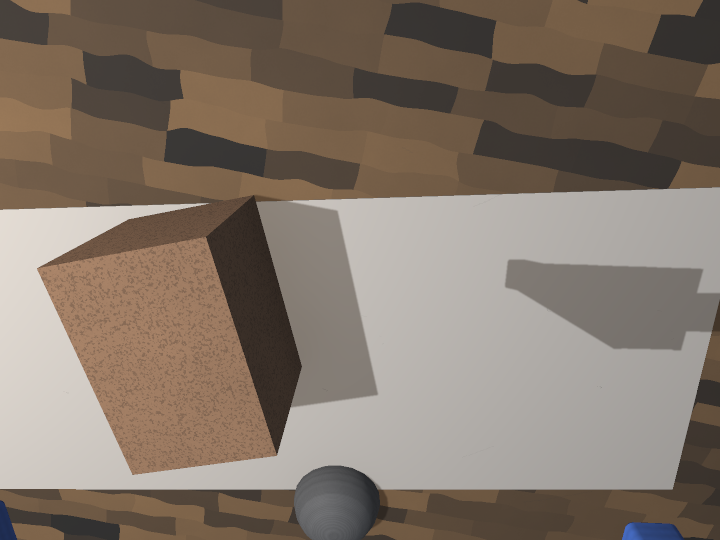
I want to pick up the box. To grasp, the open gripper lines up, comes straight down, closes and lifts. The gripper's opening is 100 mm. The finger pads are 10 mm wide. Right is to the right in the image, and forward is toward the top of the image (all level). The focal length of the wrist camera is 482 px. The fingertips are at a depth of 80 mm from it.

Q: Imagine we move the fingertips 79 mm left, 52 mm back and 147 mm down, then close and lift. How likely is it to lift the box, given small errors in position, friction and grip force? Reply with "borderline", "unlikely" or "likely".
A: likely
